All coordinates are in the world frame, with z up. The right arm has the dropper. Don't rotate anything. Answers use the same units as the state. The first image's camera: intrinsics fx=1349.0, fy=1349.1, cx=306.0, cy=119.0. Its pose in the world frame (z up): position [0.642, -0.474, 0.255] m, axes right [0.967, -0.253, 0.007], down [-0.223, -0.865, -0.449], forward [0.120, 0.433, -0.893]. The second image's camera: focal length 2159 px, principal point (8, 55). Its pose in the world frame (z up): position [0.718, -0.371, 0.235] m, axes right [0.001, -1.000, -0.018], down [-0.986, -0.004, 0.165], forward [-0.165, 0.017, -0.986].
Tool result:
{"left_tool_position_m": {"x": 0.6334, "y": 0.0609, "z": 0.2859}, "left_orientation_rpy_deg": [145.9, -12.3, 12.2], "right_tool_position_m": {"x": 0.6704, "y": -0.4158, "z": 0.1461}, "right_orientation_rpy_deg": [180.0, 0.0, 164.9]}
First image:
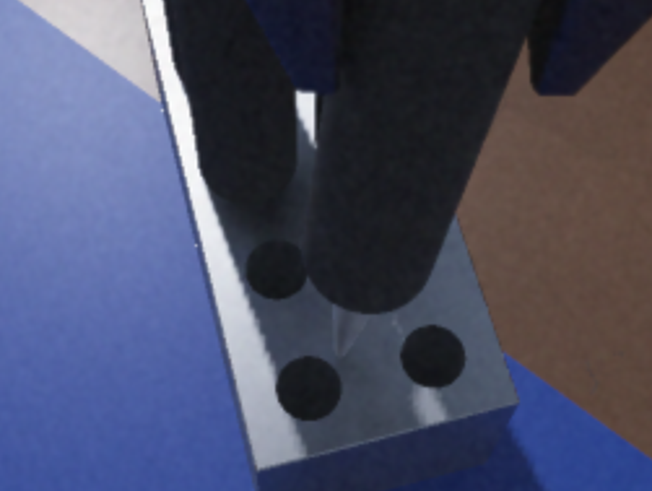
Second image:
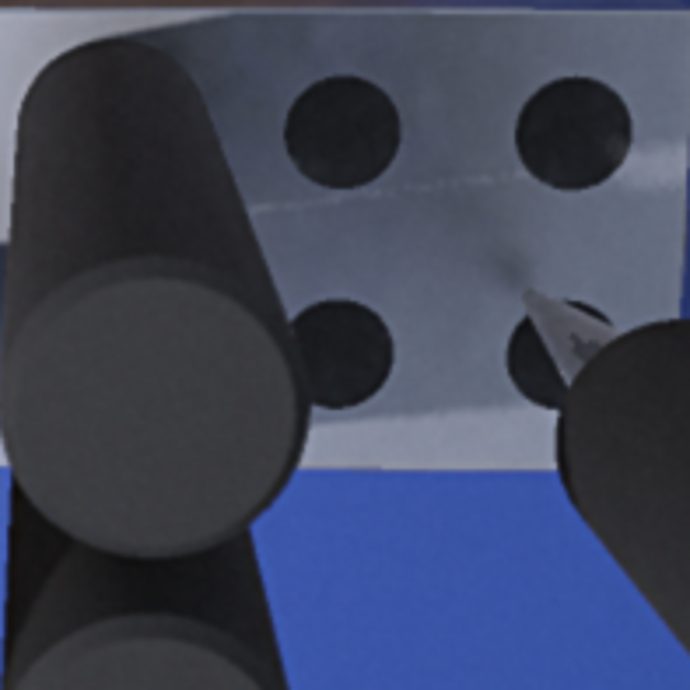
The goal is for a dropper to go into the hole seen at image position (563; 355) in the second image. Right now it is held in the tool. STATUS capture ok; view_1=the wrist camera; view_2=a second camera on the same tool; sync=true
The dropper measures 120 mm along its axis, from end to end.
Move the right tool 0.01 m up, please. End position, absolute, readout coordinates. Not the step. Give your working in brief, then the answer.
Now at {"x": 0.6704, "y": -0.4158, "z": 0.1461}
Move by {"x": 0.0000, "y": 0.0000, "z": 0.0100}
x: 0.6704 + 0.0000 = 0.6704
y: -0.4158 + 0.0000 = -0.4158
z: 0.1461 + 0.0100 = 0.1561
Final answer: {"x": 0.6704, "y": -0.4158, "z": 0.1561}
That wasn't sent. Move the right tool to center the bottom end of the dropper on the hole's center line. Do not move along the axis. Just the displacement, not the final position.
{"x": -0.0062, "y": -0.0037, "z": 0.0000}
